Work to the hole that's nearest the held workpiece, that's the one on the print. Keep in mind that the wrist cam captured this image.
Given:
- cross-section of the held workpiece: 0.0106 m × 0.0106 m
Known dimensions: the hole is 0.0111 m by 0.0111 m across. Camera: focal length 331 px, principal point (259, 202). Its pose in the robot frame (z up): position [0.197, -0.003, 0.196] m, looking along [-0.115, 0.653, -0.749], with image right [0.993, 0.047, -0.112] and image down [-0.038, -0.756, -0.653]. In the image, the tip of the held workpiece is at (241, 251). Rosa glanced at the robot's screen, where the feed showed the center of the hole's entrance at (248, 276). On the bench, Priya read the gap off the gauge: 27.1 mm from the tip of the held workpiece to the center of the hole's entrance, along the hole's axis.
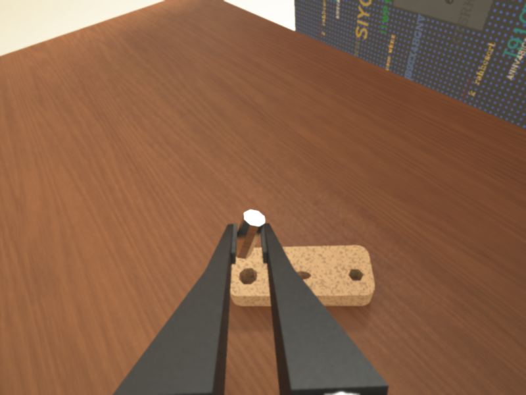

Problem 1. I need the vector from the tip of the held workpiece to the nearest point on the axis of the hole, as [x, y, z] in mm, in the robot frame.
[0.0, -0.8, 0.0]
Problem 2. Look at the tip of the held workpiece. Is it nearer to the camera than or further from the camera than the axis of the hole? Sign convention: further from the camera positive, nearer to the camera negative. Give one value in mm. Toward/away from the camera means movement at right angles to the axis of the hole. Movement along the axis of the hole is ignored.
0.8
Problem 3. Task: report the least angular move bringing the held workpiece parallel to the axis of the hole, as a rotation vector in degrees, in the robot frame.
[10, -23, 0]
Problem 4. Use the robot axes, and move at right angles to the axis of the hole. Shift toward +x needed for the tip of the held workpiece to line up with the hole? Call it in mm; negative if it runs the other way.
0.0
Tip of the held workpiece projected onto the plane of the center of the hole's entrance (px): (248, 274)
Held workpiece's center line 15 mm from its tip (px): (248, 232)
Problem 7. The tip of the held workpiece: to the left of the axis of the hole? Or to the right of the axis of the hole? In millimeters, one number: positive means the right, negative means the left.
0.3
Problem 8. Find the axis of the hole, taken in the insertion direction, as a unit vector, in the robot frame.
[0.00, 0.00, -1.00]
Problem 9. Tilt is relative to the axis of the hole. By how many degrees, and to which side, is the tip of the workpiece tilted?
24.7° to the left
